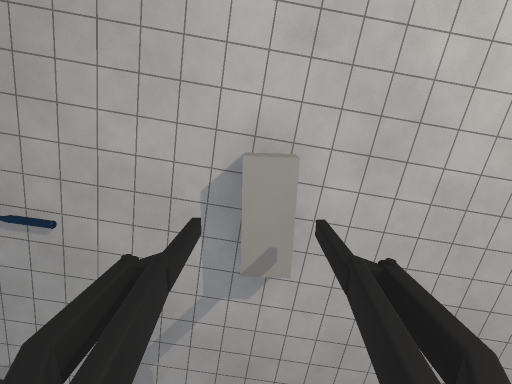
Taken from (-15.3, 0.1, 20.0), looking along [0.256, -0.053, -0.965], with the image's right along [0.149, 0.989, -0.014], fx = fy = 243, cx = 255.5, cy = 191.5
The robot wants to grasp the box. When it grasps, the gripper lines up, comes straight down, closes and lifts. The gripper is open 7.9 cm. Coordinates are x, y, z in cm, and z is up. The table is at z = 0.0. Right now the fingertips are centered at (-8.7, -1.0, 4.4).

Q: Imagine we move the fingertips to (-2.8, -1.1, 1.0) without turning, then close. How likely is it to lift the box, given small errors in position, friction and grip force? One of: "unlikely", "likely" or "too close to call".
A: too close to call
